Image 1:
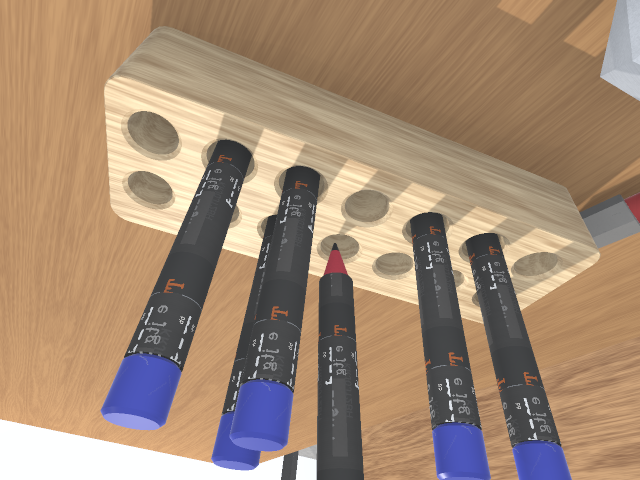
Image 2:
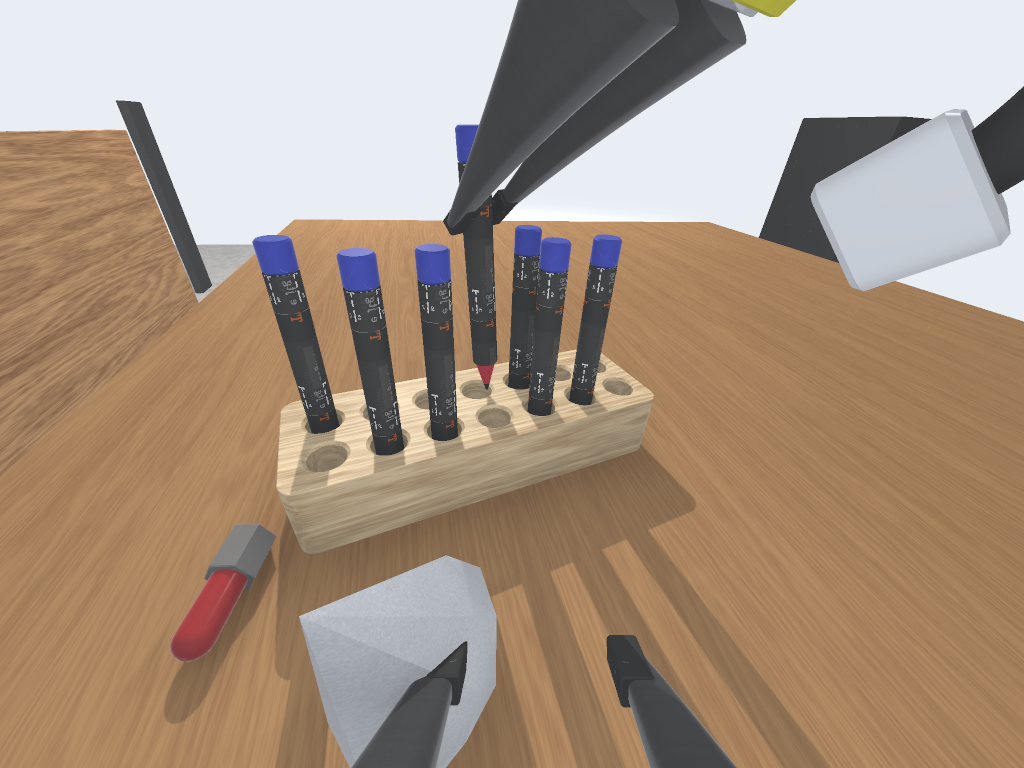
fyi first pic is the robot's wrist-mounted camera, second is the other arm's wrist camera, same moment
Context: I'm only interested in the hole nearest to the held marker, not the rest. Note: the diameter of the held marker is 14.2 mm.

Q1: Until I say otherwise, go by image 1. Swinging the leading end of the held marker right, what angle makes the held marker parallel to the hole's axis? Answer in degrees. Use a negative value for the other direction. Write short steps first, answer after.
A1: Leading end at [335, 244]
50 mm back along its center line: [337, 346]
If it were straight, that would be at [327, 346]
The difference has a component of 9.4 px right
At about 2.71 px/mm, that's 9.4 / 2.71 = 3.5 mm
Its rear end leans asin(3.5 / 50) = 4° that way, so its leading end points left
So: 4

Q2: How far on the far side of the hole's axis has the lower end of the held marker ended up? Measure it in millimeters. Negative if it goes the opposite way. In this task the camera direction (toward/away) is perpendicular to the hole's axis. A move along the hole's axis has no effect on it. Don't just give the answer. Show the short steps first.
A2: Image 1: leading end at [335, 244], hole at [339, 249]
Image 2: leading end at [486, 388], hole at [476, 389]
Let g be the gap along the axis, d the offset away from image 1's camera, and s the offset to the right in image 1
s ≈ -2.3 mm
In image 1 it looks -2.5 mm out along the axis: 0.77 g + 0.64 d + 0.01 s = -2.5
In image 2 it looks 6.1 mm across the axis (right is positive): -0.64 d - 0.76 s = 6.1
Solving: g = 2.4 mm, d = -6.8 mm
So: -6.8
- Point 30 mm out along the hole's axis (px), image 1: [336, 304]
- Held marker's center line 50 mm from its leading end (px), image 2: [482, 314]
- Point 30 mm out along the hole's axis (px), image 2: [476, 346]
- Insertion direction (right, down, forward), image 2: [-0.05, 0.83, 0.55]
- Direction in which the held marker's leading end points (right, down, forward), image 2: [0.00, 0.81, 0.59]
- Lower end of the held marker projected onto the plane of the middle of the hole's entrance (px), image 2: [486, 392]
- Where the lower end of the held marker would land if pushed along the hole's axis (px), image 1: [335, 240]

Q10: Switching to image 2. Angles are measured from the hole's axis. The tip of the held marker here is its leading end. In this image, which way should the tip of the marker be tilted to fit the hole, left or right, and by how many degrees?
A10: Left, 3 degrees
